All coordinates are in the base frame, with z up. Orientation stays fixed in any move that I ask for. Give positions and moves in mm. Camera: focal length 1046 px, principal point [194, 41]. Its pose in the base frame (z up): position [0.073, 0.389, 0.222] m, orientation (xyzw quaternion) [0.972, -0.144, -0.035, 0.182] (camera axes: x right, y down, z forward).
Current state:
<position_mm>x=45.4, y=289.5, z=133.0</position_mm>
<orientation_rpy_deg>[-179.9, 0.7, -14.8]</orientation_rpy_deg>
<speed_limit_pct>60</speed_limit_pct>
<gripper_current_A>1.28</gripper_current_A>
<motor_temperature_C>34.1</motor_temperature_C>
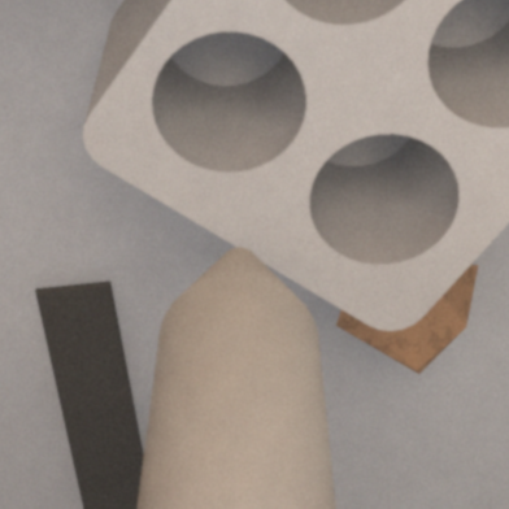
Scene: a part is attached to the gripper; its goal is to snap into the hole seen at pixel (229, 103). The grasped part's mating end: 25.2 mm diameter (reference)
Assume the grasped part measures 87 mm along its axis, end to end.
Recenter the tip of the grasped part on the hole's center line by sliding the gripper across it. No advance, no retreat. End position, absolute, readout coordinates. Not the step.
x=51.2, y=315.5, z=133.0
